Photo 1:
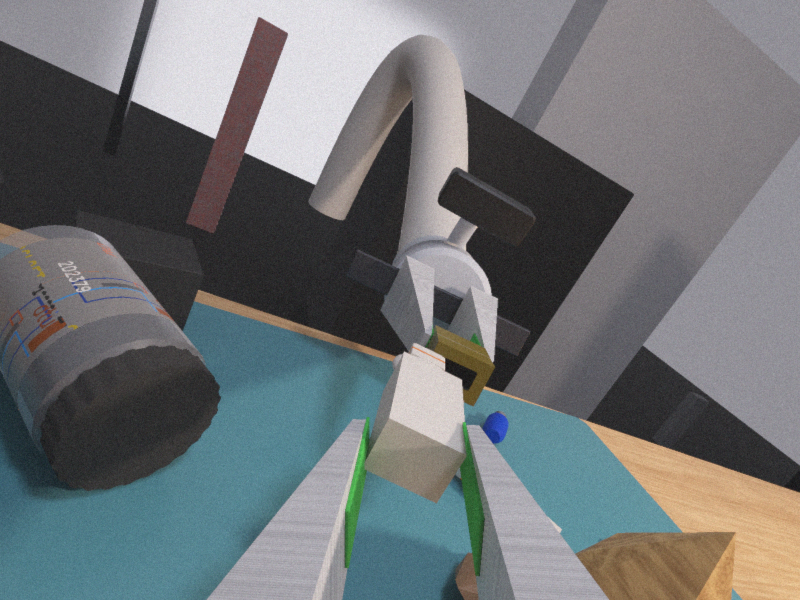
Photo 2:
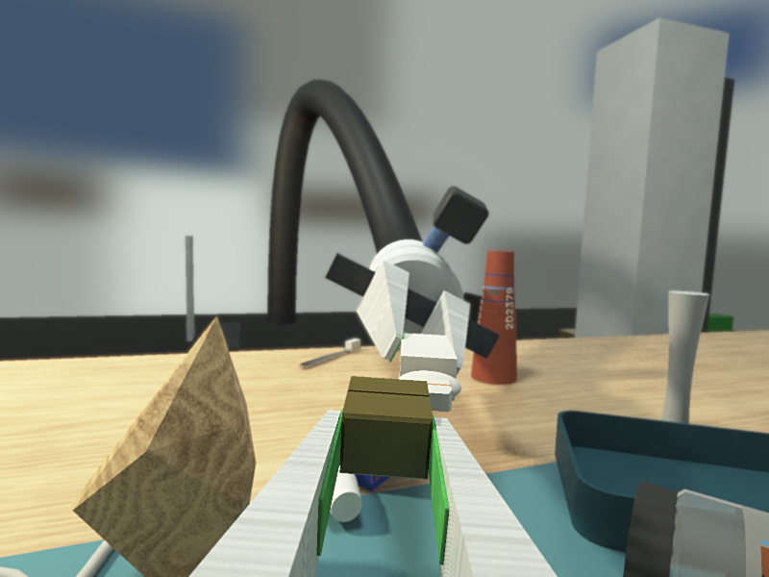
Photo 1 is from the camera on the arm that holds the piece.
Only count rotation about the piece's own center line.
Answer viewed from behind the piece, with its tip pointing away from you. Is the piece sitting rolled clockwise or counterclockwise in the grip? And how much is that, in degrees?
24° clockwise
